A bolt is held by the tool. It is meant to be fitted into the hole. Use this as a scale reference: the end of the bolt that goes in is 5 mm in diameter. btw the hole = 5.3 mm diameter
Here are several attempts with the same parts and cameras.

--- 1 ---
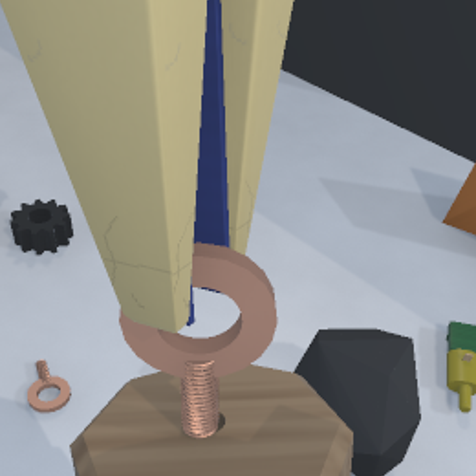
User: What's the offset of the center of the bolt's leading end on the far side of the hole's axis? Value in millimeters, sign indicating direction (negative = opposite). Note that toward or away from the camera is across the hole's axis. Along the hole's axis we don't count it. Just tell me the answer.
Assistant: -1

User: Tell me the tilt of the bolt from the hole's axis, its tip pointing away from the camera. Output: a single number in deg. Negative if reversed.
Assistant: 8.6

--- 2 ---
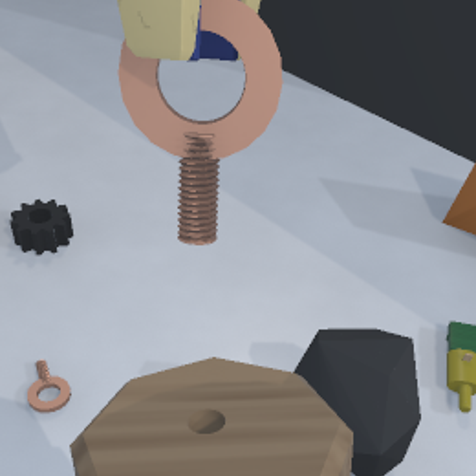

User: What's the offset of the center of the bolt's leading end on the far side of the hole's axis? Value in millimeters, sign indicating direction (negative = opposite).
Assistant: 4

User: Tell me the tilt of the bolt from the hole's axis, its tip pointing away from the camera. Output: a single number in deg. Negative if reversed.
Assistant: -6.2

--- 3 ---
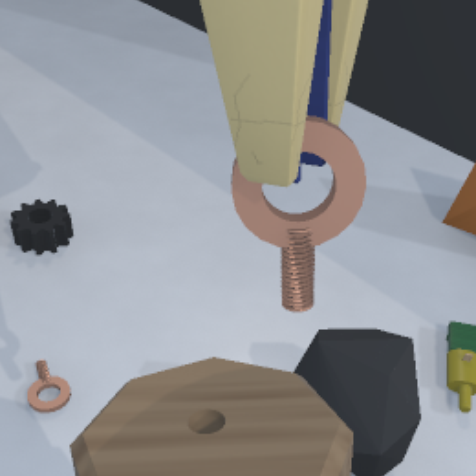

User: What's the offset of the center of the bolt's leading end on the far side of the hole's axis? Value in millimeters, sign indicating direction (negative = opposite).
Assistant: 15

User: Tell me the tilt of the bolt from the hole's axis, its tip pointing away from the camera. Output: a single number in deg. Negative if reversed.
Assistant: 1.8

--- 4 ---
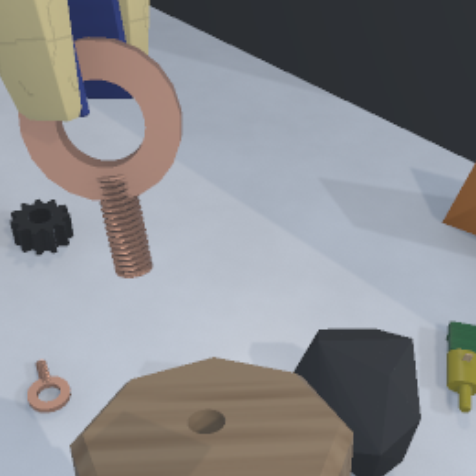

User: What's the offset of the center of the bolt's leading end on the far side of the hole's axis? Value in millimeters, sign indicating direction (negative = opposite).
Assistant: 7

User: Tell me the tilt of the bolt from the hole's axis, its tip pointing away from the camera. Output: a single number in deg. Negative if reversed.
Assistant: -1.0

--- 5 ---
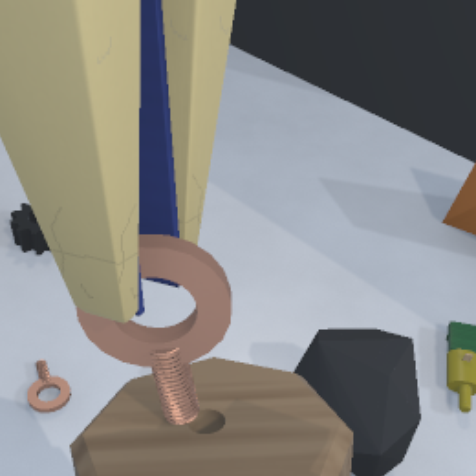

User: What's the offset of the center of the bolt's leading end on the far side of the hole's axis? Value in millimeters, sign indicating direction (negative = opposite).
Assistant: 1

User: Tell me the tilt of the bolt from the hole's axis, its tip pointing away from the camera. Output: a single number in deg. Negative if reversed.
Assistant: 8.8

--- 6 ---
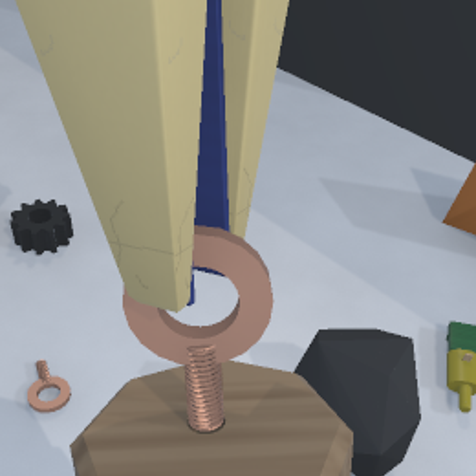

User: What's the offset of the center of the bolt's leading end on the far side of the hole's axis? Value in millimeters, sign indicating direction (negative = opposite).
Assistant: 0

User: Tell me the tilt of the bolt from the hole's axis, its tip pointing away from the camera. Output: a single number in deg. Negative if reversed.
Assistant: 0.0
